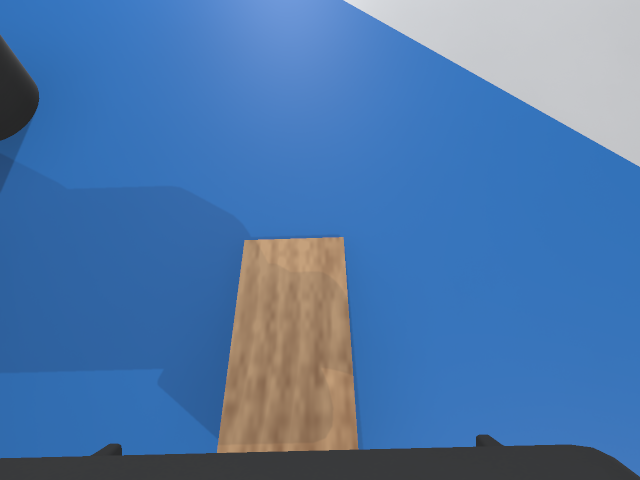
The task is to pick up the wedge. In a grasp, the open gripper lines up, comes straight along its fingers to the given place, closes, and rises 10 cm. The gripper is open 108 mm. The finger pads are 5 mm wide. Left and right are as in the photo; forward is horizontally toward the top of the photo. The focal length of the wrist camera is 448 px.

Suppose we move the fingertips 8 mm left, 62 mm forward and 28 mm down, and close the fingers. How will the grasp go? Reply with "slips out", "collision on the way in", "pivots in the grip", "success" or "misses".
misses

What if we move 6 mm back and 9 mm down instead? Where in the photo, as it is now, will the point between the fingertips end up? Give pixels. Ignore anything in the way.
(299, 463)
